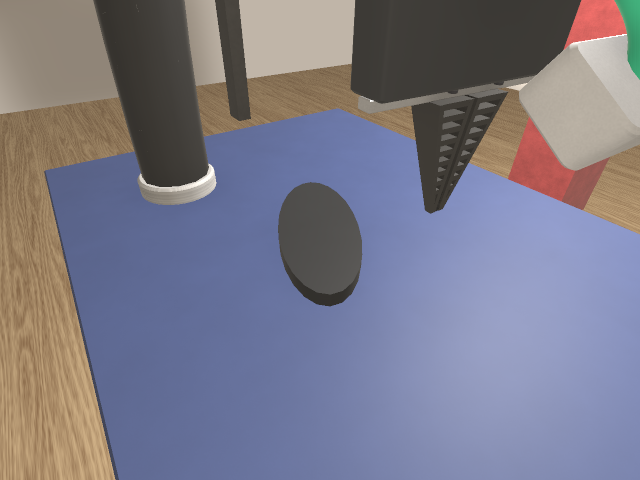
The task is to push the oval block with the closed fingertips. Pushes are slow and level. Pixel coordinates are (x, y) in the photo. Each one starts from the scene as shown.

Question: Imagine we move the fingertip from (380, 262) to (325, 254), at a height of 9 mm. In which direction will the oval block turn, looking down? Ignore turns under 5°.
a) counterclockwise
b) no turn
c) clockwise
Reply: c

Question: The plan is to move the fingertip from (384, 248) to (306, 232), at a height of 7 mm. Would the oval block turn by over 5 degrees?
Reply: Yes.

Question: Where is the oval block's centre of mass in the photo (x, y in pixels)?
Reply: (318, 232)

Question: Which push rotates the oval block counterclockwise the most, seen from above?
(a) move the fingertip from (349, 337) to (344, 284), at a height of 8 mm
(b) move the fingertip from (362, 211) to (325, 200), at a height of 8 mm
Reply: (b)

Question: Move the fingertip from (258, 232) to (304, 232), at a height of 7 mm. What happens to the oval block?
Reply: It slides along with almost no turn.

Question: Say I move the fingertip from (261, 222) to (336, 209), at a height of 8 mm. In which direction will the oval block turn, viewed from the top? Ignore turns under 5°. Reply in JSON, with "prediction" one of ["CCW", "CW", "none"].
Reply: {"prediction": "CW"}

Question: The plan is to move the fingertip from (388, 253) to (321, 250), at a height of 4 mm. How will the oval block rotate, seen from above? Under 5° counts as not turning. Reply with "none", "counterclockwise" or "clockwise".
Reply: clockwise

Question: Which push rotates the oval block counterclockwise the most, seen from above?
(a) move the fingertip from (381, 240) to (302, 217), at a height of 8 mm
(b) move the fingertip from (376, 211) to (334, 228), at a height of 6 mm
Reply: (a)

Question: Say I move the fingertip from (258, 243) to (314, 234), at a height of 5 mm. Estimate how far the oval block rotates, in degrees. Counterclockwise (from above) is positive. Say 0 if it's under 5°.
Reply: 0
